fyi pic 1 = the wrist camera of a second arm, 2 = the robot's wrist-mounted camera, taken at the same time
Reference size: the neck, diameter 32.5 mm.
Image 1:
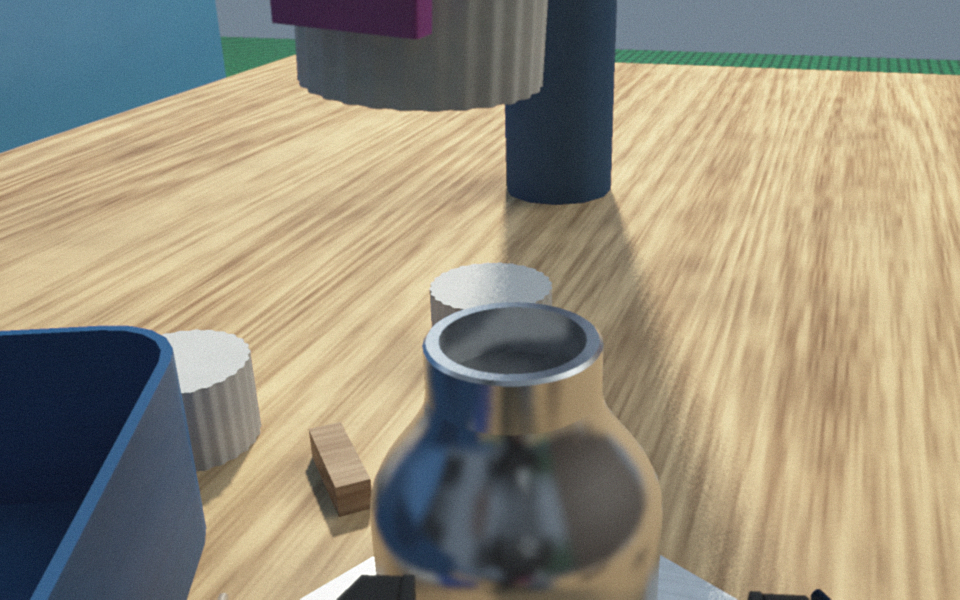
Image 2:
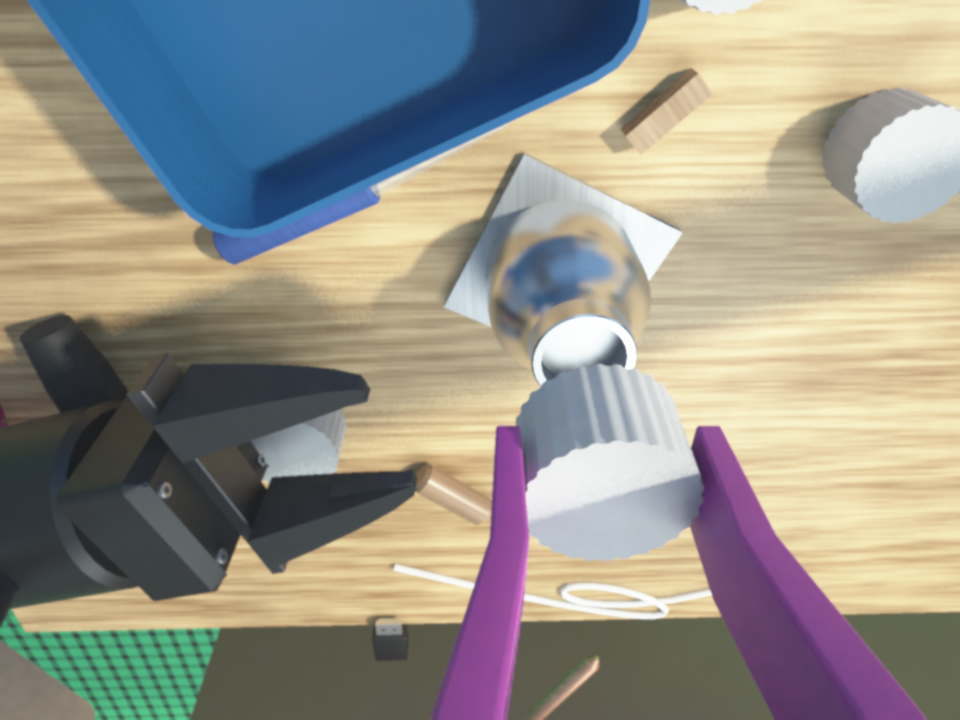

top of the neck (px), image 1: (512, 338)
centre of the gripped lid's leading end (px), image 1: (420, 79)
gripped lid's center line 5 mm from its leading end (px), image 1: (421, 47)
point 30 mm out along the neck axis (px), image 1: (509, 177)
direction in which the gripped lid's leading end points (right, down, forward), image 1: [-0.03, 0.89, 0.45]
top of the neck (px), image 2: (584, 361)
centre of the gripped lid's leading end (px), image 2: (595, 427)
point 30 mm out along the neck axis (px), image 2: (601, 423)
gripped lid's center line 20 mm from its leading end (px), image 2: (608, 491)
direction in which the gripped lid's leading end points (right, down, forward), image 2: [-0.01, -0.62, 0.79]
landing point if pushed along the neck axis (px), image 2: (568, 326)
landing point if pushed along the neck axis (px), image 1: (435, 342)

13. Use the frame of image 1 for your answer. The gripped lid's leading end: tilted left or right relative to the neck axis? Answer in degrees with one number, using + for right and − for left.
-4

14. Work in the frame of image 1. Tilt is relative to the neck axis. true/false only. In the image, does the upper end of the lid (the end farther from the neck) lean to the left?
false

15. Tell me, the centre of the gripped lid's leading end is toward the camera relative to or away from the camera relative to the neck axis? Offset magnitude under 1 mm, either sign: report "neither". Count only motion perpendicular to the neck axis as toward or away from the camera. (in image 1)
neither

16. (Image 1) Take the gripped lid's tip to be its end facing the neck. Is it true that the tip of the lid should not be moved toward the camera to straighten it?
No

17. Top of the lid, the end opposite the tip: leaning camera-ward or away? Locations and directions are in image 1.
Camera-ward

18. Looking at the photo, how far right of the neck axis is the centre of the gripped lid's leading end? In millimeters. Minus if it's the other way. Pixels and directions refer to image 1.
-13.8

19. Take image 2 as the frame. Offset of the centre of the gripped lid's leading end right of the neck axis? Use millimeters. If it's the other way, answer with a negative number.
-1.8
